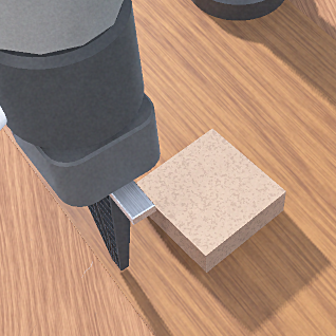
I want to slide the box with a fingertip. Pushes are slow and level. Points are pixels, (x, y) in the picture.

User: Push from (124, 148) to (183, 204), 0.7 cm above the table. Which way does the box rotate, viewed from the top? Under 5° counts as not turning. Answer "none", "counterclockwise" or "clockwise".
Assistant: counterclockwise
